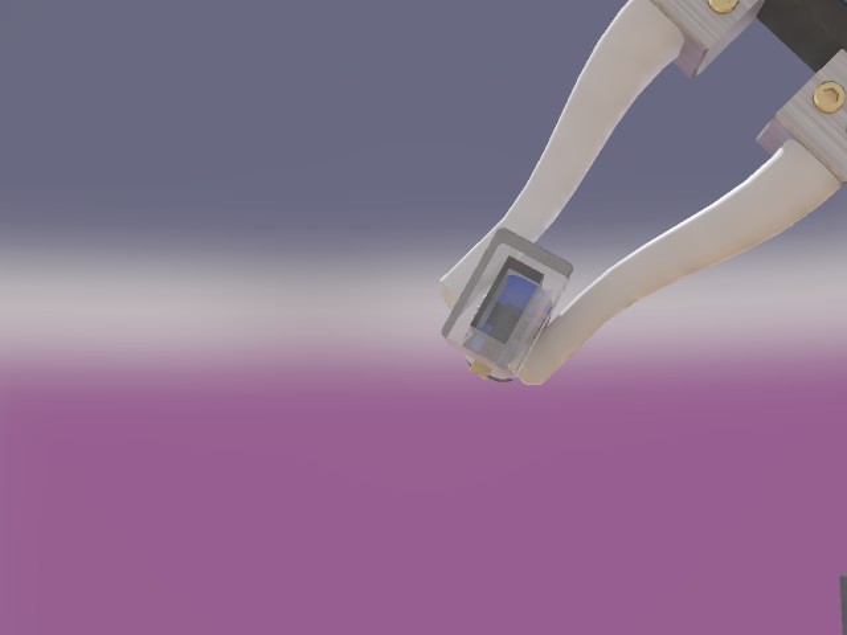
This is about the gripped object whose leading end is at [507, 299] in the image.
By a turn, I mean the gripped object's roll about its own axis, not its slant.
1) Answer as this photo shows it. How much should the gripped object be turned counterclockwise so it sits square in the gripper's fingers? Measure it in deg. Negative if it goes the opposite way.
-16

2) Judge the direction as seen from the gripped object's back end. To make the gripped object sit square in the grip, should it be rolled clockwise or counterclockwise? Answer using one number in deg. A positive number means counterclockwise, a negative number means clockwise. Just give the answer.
16

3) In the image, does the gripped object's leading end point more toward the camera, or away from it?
Toward

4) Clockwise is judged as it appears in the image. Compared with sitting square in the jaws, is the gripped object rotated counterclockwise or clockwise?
Counterclockwise
